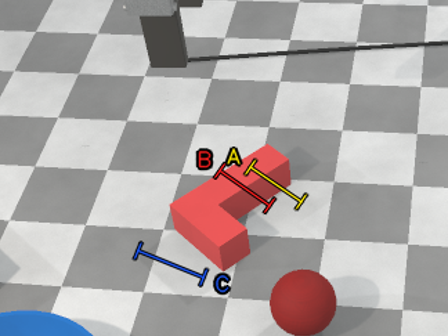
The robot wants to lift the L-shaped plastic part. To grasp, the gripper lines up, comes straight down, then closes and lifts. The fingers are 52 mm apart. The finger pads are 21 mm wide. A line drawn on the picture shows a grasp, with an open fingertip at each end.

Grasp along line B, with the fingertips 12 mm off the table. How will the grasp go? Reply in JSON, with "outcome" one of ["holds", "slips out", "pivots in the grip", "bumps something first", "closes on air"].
{"outcome": "holds"}
